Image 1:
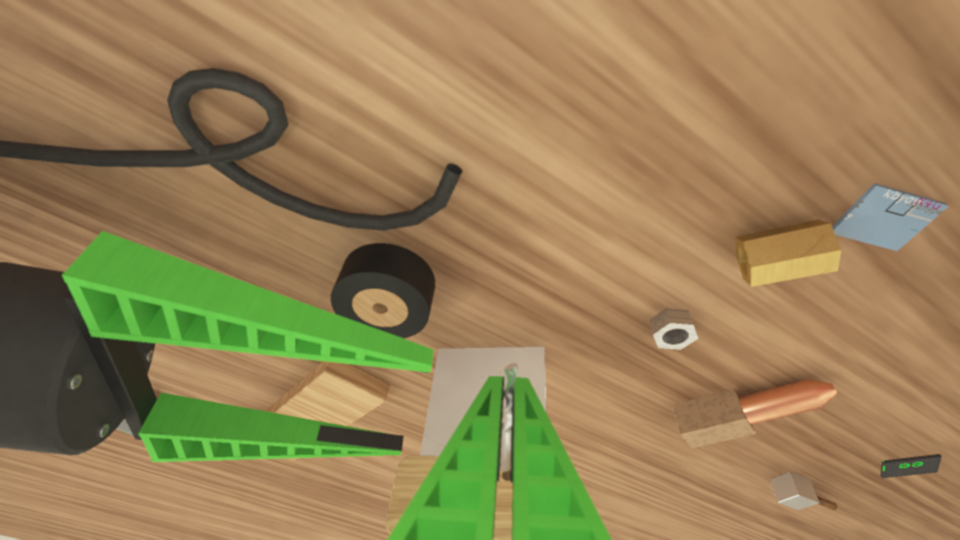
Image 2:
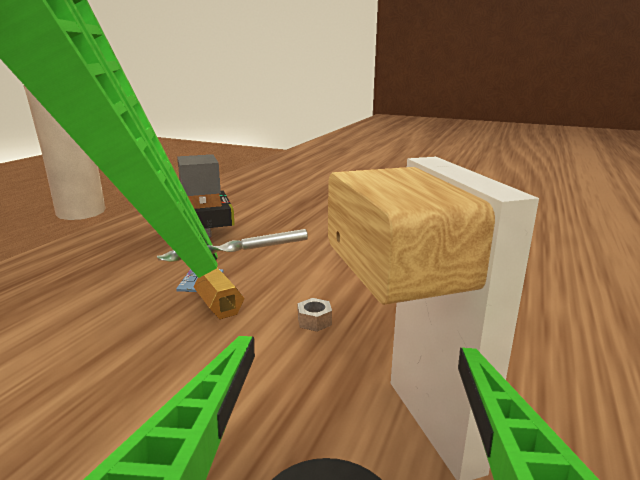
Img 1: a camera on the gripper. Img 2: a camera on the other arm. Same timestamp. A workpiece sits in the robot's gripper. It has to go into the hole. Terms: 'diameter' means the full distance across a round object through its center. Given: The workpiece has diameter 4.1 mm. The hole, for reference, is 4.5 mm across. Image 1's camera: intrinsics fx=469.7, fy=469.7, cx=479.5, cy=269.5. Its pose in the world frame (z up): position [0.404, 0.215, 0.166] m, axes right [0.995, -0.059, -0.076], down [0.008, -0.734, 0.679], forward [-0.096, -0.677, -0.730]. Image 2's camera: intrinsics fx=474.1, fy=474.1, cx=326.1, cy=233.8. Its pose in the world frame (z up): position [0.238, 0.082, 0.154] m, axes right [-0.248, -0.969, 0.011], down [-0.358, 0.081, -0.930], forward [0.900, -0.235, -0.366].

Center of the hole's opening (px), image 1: (507, 475)
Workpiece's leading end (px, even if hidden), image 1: (504, 466)
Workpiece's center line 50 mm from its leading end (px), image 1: (510, 373)
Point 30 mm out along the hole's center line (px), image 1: (499, 435)
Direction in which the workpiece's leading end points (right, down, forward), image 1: [-0.01, 0.80, 0.60]
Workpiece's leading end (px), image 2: (307, 234)
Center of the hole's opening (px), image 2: (338, 236)
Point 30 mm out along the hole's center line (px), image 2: (259, 245)
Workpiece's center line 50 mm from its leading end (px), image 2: (168, 256)
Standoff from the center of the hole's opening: 12.1 mm
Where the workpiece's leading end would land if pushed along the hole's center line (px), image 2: (338, 230)
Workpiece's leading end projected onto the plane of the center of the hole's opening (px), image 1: (507, 481)

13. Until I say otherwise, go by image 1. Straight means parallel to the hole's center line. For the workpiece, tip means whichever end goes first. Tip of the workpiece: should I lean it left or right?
Right.

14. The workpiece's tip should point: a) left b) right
b

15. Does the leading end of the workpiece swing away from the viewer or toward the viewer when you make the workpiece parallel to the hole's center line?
Away

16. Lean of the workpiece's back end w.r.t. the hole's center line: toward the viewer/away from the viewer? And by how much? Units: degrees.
Away, 4°

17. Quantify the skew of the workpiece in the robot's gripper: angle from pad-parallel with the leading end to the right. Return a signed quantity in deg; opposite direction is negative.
-1

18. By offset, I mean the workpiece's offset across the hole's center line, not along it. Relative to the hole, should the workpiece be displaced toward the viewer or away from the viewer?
Away from the viewer

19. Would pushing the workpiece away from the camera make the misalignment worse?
No
